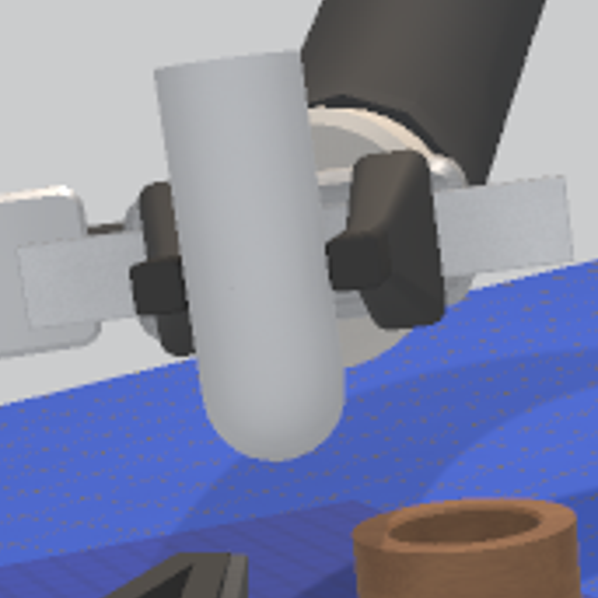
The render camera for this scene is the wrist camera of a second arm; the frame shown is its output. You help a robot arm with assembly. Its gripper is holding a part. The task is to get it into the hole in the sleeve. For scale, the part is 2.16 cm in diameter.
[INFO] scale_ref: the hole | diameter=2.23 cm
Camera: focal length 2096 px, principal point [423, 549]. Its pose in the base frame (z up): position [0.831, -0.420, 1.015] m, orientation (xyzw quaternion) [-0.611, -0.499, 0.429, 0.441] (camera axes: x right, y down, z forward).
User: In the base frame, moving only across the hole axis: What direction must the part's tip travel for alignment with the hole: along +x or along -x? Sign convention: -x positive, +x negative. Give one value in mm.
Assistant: -17.3
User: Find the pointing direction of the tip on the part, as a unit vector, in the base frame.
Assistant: [0.05, 0.04, -1.00]
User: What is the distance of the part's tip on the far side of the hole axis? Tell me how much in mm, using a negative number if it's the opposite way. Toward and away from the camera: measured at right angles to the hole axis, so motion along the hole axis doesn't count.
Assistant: +15.0
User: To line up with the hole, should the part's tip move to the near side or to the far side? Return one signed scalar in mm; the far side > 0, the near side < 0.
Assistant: -15.0
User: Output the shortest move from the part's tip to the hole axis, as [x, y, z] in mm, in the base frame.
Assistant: [17.3, 24.2, 0.0]
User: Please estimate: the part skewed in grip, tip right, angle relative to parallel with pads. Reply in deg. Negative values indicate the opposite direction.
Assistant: 0.0
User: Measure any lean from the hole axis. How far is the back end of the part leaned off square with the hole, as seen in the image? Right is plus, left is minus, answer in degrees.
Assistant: -2.4°
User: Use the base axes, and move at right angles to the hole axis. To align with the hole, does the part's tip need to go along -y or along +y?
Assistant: +y
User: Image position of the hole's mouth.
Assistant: [463, 523]
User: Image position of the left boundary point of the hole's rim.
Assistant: [387, 530]
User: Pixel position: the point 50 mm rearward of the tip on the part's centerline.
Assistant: [236, 124]
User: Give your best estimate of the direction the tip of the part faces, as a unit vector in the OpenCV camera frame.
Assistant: [0.13, 0.97, 0.20]
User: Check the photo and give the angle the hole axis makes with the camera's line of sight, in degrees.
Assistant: 76.5 deg
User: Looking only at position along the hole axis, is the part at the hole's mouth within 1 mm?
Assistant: no
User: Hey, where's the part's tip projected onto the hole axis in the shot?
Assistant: [458, 462]
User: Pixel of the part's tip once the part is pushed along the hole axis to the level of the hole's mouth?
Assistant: [290, 516]
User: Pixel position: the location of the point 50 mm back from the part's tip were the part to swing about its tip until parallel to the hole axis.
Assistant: [249, 123]
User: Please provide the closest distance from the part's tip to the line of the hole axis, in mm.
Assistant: 29.8 mm
